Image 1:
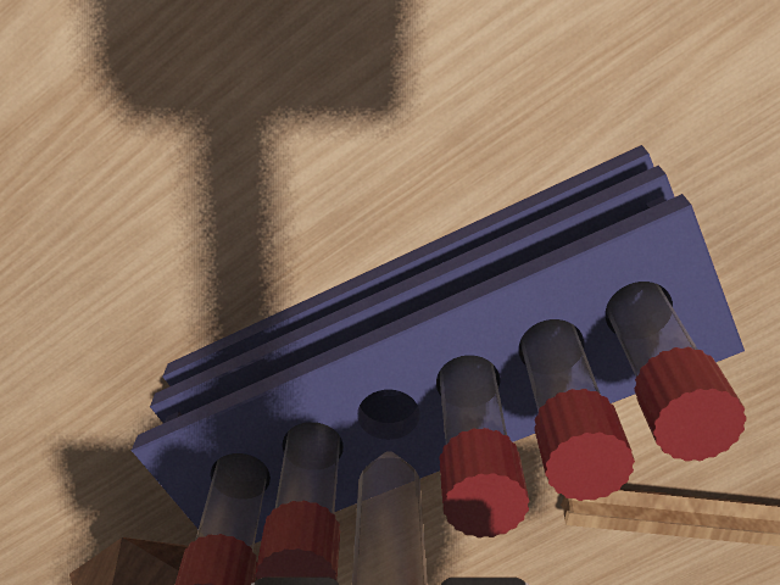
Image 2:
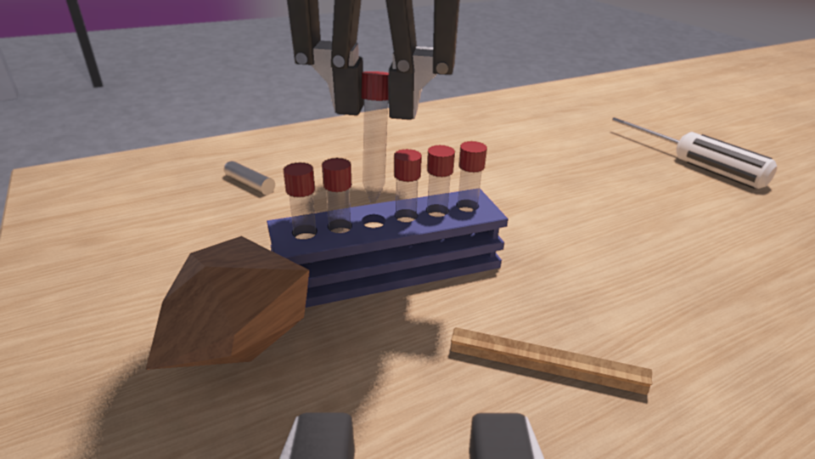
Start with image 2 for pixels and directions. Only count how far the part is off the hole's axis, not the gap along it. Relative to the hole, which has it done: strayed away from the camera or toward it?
toward

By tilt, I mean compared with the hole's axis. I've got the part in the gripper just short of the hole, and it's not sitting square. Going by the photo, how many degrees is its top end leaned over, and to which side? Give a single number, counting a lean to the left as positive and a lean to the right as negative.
-2°

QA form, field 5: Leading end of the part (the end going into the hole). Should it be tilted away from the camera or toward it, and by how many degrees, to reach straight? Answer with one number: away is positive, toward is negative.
11°

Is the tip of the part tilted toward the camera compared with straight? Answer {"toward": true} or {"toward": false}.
{"toward": true}
